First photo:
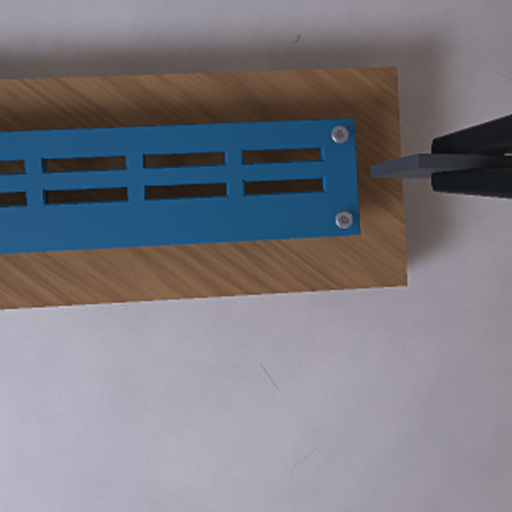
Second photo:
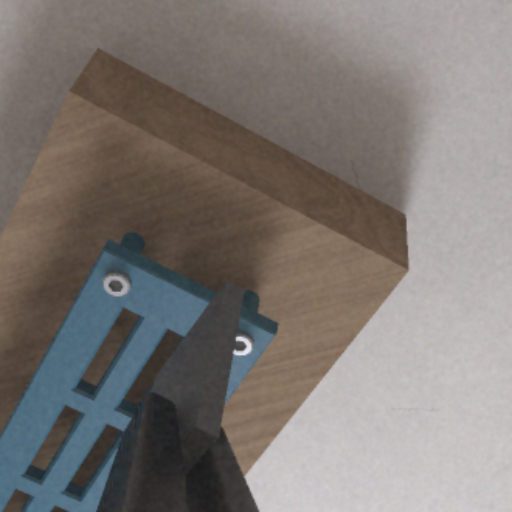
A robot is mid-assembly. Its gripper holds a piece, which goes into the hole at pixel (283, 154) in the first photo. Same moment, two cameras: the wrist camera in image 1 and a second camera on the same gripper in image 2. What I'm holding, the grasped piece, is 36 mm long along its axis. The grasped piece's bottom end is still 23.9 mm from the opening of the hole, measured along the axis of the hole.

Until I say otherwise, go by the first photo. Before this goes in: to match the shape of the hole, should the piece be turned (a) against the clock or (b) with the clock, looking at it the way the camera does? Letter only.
a

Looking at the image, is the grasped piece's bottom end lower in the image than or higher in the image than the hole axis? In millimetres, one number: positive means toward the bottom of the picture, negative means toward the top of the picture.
7.0

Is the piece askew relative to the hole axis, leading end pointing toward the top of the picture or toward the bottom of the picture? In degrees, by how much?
0°

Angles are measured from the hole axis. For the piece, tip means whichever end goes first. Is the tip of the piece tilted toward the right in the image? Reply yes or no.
no

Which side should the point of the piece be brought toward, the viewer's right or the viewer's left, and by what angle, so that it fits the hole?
The viewer's right, 2°

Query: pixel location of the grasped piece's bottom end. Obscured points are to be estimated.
[412, 171]

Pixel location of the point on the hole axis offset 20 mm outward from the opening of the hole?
[291, 148]

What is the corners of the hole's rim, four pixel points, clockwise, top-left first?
[243, 149], [322, 146], [322, 159], [244, 162]

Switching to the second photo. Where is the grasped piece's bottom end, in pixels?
[198, 334]

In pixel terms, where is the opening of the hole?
[106, 355]

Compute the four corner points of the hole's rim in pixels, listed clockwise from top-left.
[122, 309], [140, 318], [92, 397], [74, 389]

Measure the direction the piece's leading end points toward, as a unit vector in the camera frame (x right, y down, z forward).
[0.06, -0.51, 0.86]

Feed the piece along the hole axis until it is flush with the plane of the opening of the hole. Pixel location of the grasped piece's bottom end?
[217, 257]

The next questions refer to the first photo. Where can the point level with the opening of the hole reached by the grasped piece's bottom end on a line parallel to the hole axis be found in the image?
[388, 176]

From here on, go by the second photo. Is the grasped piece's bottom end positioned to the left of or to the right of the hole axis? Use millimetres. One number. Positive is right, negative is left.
15.3

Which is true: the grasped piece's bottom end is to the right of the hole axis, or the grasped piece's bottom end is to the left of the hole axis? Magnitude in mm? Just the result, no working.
15.3 mm right
